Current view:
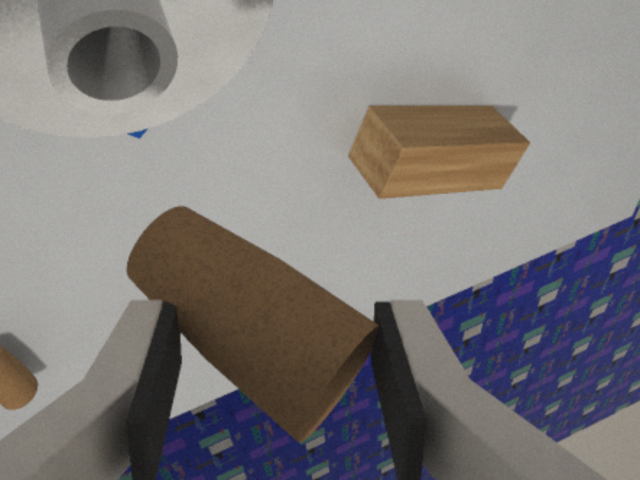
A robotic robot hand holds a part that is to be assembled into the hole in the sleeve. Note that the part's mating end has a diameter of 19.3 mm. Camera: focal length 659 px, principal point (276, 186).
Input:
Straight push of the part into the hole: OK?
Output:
No. Swing the part's back end 33° to the left and 4° toward the viewer, pivoting on its leading end. Then guide it straight in.
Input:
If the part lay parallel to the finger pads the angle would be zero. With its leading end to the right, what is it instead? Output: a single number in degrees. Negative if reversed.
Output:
-51
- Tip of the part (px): (160, 244)
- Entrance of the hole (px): (114, 65)
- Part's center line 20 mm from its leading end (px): (251, 314)
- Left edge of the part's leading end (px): (127, 275)
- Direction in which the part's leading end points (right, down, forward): [-0.77, -0.52, 0.37]
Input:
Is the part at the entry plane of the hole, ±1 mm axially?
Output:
No
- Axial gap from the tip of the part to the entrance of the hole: 48.4 mm
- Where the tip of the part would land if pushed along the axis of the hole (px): (115, 65)
